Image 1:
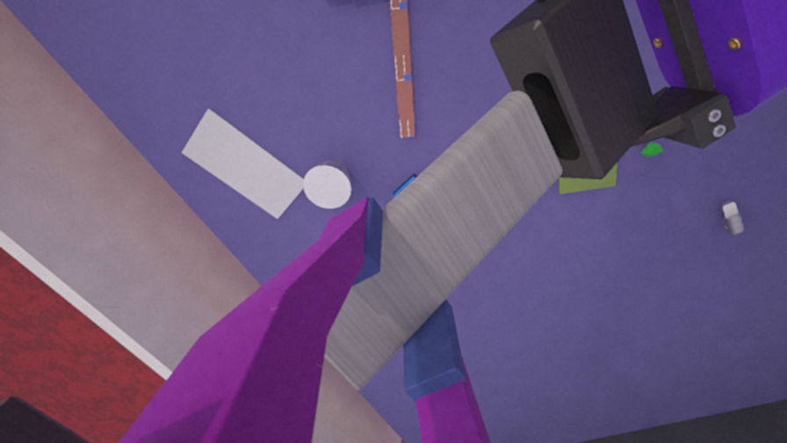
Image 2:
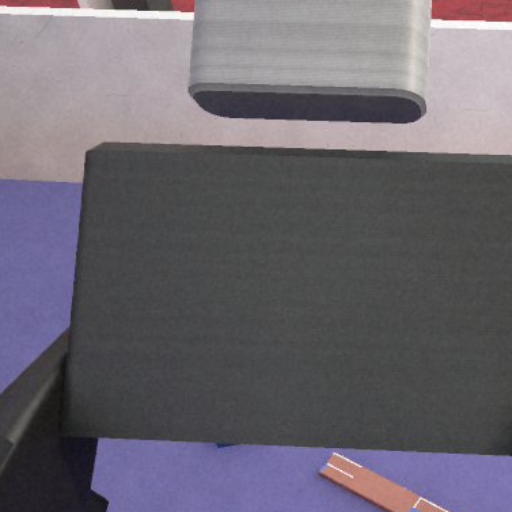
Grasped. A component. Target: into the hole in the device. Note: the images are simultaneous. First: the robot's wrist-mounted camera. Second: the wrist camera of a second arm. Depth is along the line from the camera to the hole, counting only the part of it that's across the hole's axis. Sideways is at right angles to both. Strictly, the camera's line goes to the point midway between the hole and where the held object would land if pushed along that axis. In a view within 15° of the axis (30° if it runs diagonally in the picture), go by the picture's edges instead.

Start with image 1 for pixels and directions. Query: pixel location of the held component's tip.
[535, 134]
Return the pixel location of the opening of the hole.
[551, 119]
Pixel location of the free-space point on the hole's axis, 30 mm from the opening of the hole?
[507, 163]
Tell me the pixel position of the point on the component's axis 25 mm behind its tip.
[497, 172]
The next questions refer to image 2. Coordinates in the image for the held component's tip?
[308, 107]
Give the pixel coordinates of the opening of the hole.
[305, 168]
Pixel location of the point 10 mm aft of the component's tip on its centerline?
[312, 54]
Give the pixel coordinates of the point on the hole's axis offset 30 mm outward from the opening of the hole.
[315, 6]
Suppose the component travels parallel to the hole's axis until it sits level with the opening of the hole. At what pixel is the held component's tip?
[305, 168]
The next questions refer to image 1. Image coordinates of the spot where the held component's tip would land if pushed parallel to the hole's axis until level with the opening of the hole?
[551, 119]
